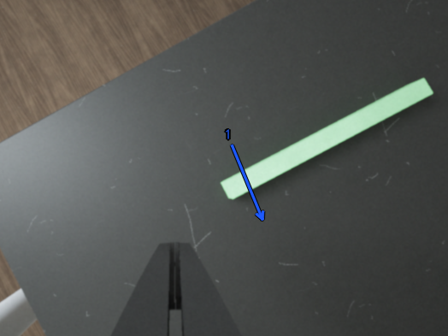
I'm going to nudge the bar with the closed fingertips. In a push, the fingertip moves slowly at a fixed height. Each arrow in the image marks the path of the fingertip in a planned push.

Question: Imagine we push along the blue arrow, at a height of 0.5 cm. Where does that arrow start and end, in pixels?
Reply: From [232, 145] to [262, 219]

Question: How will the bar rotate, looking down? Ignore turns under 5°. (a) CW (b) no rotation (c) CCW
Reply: c
